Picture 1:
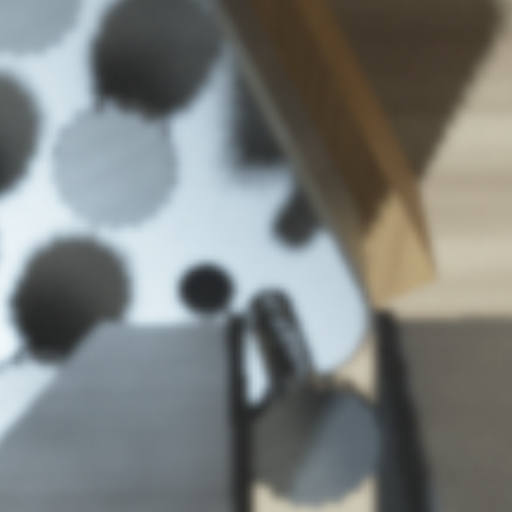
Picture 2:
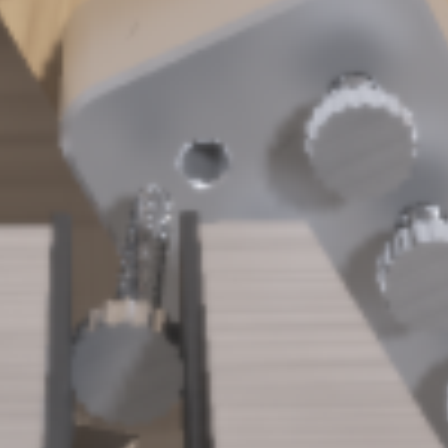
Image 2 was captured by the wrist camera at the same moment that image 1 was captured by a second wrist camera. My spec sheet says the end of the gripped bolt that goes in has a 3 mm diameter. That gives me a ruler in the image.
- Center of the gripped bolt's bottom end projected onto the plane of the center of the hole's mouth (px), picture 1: (267, 280)
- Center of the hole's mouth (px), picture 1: (206, 290)
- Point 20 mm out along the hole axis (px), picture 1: (207, 432)
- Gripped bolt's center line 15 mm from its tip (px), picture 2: (132, 336)
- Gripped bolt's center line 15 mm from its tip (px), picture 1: (305, 417)
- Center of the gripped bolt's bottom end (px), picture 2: (153, 205)

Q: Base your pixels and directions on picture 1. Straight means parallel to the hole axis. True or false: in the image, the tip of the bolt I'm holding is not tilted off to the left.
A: False

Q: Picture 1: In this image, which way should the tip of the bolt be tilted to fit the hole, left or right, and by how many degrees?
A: Right, 6 degrees

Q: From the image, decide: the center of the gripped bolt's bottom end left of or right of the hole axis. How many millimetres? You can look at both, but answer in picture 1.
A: Right, 4 mm

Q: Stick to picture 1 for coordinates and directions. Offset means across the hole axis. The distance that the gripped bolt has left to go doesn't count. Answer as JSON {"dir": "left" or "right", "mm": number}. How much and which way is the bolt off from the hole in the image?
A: {"dir": "right", "mm": 4}
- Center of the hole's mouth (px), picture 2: (204, 163)
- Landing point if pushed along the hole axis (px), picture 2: (152, 171)
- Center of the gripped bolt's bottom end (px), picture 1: (269, 308)

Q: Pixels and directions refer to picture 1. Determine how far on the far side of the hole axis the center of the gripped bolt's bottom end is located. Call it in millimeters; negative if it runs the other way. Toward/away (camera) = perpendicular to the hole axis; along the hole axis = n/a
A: -1
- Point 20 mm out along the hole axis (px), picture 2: (217, 336)
